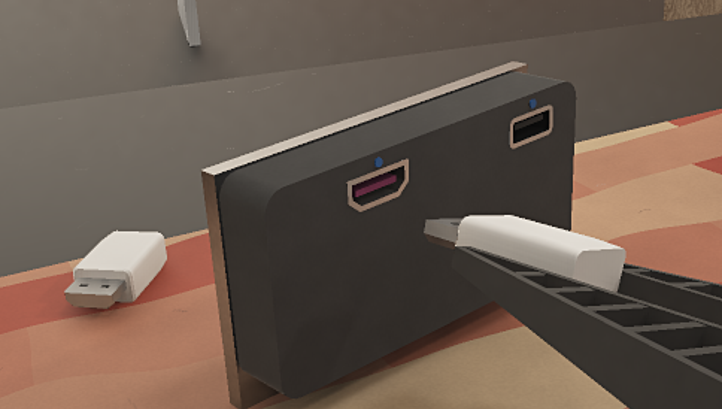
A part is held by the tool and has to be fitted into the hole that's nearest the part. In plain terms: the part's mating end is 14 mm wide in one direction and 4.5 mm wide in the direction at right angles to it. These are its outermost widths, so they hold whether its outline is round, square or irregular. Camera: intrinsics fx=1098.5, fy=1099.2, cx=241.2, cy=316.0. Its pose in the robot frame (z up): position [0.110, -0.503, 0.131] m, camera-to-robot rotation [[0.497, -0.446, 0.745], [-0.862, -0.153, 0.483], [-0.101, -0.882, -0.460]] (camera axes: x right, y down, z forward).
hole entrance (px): (378,187)
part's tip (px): (445,229)
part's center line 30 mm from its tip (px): (576,269)
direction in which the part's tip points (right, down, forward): [-0.65, -0.29, 0.70]
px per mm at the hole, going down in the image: 4.9
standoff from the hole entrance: 16.1 mm
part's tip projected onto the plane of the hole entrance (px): (389,209)
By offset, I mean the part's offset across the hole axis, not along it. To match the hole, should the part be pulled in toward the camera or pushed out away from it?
Pulled in
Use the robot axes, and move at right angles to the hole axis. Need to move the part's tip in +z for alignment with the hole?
yes
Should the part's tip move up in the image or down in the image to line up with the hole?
up
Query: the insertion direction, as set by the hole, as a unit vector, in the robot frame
[0.39, 0.92, 0.00]
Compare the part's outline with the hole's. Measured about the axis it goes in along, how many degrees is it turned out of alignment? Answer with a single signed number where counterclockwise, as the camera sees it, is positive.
-18.4 degrees
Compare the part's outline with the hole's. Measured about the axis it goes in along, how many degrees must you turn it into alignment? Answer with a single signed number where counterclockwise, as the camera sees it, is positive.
+18.4 degrees
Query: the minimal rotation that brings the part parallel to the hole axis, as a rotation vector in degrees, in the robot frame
[0, 0, -4]
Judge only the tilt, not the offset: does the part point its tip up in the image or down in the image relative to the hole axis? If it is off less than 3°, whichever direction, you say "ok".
ok
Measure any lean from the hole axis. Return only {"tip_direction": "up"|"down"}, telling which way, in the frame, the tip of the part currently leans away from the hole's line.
{"tip_direction": "down"}
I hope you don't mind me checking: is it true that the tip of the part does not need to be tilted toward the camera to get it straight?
Yes
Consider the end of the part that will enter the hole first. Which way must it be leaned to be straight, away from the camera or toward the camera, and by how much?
Away from the camera, 3.7°
